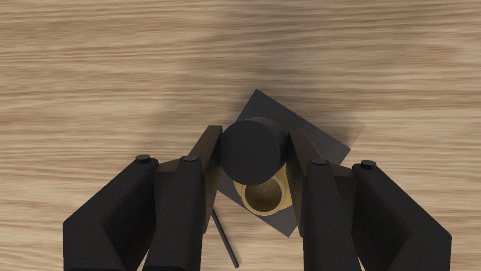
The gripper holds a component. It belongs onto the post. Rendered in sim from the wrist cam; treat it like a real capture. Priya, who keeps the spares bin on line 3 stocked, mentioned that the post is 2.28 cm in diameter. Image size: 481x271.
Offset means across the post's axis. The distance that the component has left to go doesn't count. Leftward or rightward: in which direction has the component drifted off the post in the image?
Leftward

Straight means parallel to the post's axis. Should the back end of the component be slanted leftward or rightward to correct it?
It should be slanted rightward.

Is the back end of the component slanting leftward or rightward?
It slants leftward.

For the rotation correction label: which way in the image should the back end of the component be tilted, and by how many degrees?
Right, 12°

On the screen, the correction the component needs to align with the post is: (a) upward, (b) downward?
(b) downward

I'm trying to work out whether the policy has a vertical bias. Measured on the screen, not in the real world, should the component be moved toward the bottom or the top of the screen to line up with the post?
Bottom

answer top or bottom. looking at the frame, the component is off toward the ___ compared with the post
top
